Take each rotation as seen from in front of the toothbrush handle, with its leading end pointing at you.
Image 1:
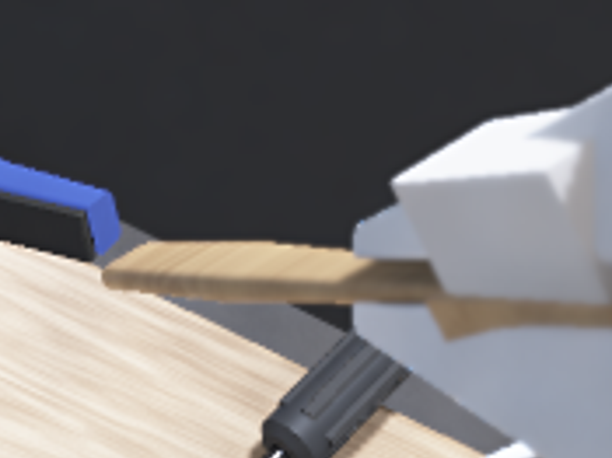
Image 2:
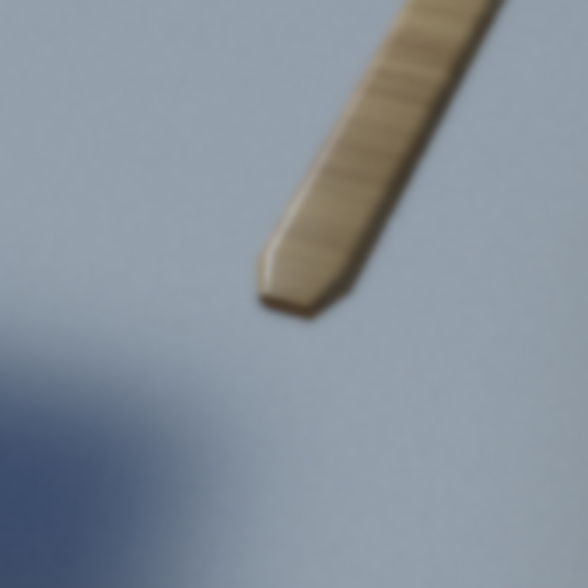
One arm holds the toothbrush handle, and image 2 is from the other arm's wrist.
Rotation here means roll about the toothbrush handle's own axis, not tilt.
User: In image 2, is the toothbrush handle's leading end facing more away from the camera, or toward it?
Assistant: Toward
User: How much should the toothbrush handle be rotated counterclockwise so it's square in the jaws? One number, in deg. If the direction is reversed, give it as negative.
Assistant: 30
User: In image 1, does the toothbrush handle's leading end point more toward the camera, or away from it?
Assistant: Away
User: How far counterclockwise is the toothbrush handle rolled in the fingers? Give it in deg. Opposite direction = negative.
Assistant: -30
